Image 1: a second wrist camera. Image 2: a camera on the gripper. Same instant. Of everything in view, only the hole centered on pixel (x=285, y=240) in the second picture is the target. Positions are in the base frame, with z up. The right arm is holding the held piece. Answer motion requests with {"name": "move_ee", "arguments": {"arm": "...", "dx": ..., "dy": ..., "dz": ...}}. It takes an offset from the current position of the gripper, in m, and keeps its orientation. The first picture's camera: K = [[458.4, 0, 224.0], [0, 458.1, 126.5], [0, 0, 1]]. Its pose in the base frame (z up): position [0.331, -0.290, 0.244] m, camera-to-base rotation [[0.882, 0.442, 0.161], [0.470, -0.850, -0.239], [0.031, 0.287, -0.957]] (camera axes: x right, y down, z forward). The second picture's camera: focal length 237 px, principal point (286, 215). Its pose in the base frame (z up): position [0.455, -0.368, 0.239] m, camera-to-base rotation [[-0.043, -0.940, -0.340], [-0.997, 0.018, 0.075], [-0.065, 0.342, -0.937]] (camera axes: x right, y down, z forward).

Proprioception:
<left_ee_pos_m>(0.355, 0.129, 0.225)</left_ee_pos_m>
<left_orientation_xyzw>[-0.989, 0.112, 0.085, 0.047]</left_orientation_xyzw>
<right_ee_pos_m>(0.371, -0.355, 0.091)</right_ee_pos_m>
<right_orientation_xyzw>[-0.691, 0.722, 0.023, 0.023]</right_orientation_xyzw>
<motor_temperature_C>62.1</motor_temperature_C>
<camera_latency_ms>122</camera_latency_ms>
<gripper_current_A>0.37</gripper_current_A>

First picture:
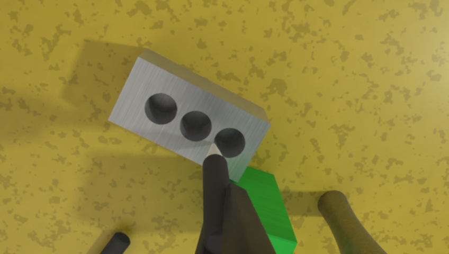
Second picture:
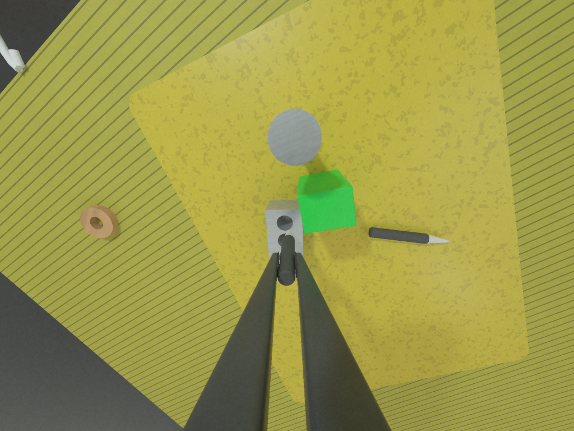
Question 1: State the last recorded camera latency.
122 ms
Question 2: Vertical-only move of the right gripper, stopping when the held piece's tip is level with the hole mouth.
{"name": "move_ee", "arguments": {"arm": "right", "dx": 0.000, "dy": 0.000, "dz": -0.002}}
